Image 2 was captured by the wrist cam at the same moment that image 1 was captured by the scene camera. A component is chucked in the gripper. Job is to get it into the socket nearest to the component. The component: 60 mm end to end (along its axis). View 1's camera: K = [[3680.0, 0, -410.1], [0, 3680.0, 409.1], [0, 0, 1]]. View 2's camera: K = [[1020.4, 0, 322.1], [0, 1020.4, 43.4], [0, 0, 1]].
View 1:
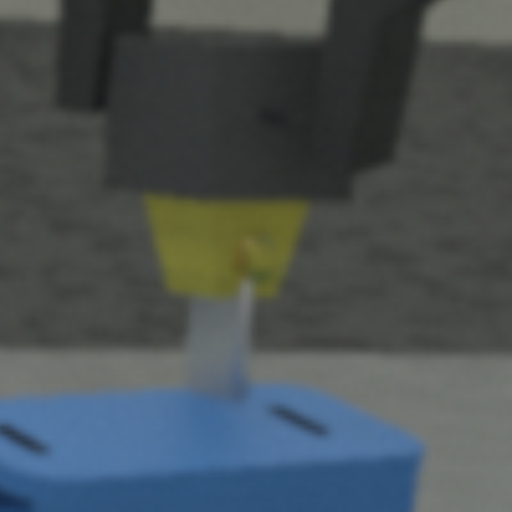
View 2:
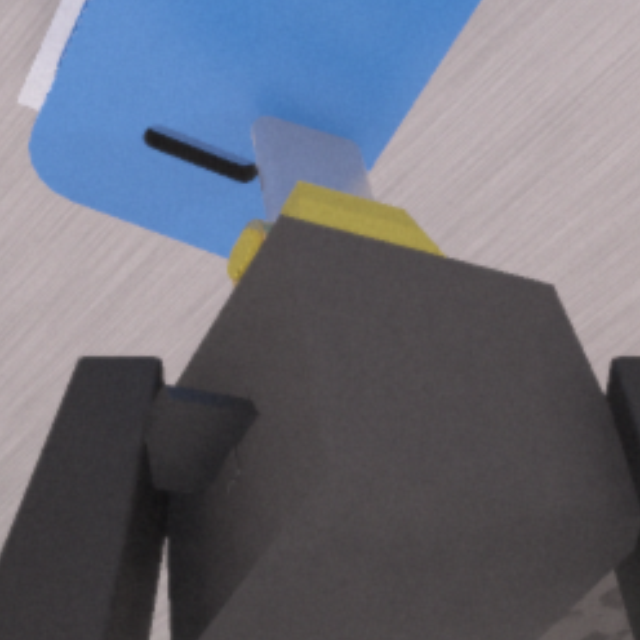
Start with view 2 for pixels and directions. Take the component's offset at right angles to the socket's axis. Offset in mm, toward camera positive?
4 mm
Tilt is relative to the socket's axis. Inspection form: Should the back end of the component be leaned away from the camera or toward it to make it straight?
The back end should be leaned 5° toward the camera.
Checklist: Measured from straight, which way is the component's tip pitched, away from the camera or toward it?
The tip is pitched 5° toward the camera.
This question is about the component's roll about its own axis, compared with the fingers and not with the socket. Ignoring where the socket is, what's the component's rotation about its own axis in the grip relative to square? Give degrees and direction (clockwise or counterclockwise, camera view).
27° clockwise
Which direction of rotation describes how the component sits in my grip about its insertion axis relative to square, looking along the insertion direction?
Clockwise
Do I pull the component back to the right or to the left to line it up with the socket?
left
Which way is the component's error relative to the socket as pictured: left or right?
Right
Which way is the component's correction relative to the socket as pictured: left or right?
Left
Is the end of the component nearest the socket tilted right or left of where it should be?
left
